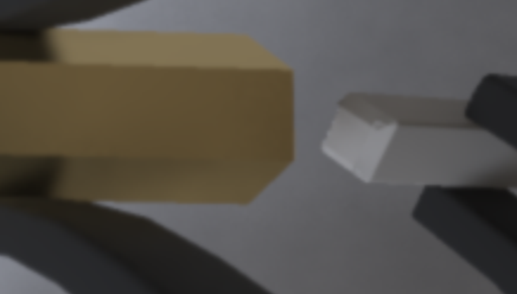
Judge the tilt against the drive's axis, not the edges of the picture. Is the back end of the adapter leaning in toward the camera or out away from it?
away

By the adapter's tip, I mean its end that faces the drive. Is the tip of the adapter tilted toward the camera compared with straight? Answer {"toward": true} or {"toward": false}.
{"toward": true}

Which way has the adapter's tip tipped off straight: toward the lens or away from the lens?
Toward the lens, by 8.9°.

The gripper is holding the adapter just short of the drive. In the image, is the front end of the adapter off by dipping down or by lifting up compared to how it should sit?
up

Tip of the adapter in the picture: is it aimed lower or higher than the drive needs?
higher

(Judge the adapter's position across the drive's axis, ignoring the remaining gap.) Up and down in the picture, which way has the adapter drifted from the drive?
Up
